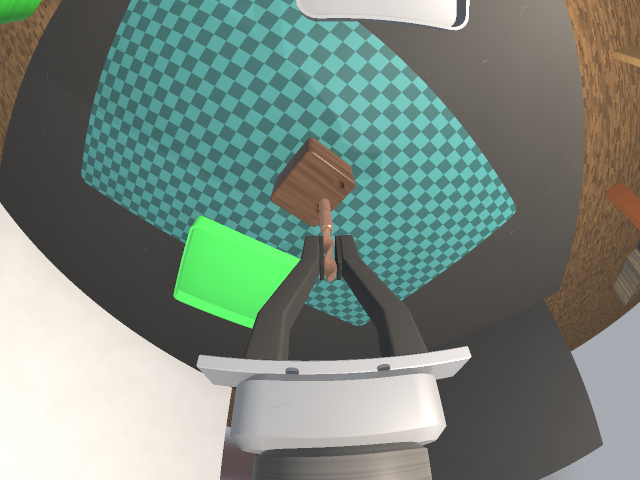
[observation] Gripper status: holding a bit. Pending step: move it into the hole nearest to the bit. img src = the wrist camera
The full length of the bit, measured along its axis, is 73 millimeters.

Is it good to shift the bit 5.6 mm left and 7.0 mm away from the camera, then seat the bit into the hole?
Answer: No. Swing the bit's back end 2° left and 2° toward the camera, pivoting on its leading end. Then make that move, and guide it straight in.
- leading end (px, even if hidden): (324, 202)
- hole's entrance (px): (316, 208)
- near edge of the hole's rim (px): (316, 203)
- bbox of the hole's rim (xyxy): [311, 203, 322, 212]
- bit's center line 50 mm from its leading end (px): (328, 248)
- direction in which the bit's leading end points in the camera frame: [-0.05, -0.67, 0.74]
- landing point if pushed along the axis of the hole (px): (324, 200)
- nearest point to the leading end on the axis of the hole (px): (316, 210)
